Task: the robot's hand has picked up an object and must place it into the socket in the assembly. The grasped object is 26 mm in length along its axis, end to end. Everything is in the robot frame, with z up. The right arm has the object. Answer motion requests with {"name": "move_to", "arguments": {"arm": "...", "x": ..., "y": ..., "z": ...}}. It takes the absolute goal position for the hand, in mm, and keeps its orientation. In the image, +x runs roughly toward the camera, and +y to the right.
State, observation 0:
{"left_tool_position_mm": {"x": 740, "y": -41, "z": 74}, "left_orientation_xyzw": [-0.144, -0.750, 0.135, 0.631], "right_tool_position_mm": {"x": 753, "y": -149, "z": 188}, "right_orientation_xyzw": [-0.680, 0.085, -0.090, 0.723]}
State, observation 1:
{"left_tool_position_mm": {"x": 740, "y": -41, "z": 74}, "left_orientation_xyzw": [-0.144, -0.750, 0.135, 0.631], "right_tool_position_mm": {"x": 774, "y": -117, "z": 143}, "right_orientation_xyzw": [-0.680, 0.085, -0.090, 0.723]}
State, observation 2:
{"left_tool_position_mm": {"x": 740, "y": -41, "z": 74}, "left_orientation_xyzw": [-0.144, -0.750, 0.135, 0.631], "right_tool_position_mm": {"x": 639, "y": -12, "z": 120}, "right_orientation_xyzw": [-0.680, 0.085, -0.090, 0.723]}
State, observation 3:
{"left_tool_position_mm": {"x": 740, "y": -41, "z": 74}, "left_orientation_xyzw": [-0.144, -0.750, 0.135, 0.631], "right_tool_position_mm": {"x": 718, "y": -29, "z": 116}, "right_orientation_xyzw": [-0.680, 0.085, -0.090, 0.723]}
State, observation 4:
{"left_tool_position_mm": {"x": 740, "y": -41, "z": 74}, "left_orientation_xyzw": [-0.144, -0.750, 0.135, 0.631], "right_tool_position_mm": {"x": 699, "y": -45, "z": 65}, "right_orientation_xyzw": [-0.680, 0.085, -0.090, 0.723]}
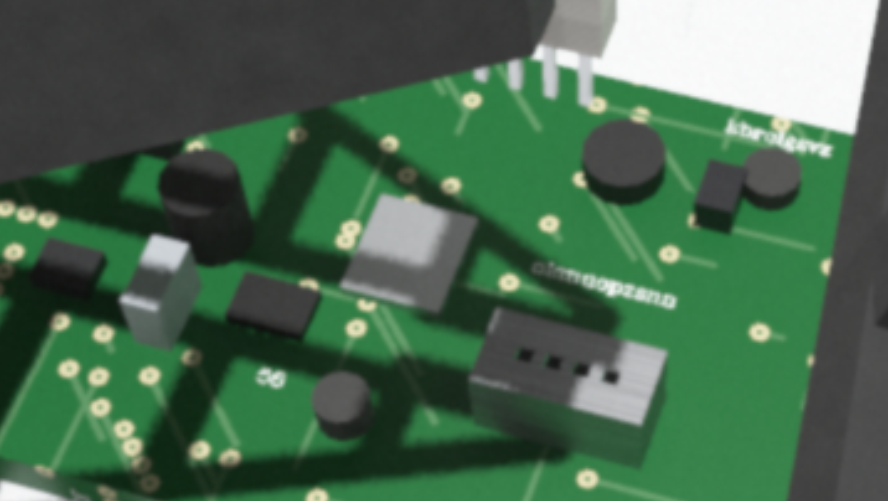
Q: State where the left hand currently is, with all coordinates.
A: {"x": 740, "y": -41, "z": 74}
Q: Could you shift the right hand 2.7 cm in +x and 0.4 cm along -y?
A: {"name": "move_to", "arguments": {"arm": "right", "x": 726, "y": -49, "z": 65}}
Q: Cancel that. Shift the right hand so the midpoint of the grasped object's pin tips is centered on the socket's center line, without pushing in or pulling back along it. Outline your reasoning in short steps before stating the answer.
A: Now at {"x": 699, "y": -45, "z": 65}
Move by {"x": 1, "y": 1, "z": 0}
x: 699 + 1 = 700
y: -45 + 1 = -44
z: 65 + 0 = 65
Answer: {"name": "move_to", "arguments": {"arm": "right", "x": 700, "y": -44, "z": 65}}
